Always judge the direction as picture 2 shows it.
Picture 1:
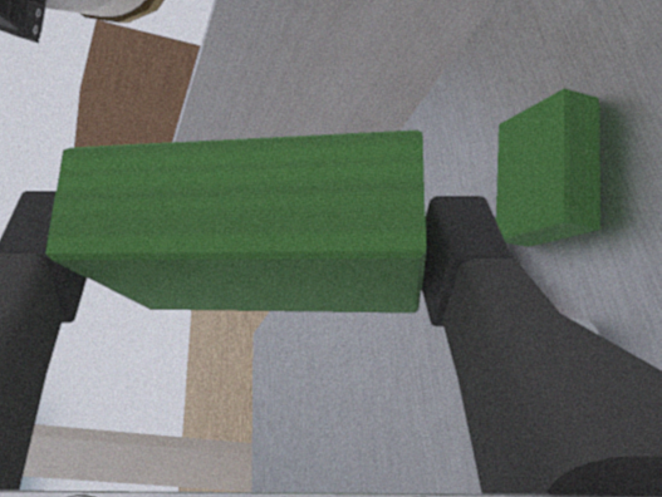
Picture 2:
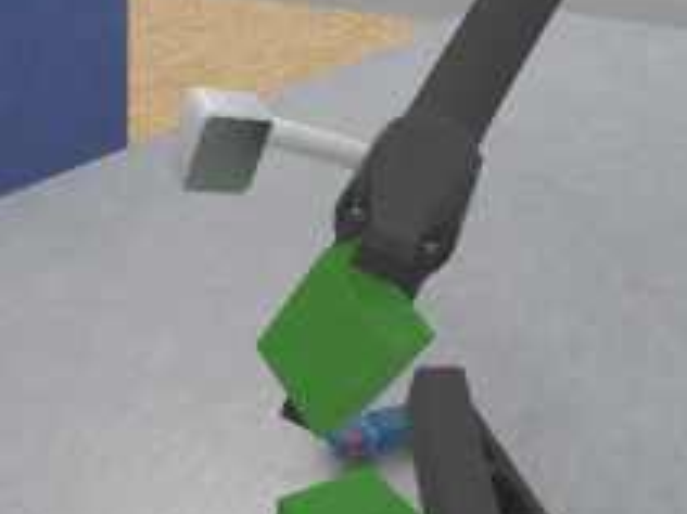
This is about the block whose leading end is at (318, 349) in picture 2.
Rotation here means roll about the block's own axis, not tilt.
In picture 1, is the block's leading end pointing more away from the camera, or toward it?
away
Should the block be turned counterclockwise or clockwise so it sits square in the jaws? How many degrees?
13° counterclockwise
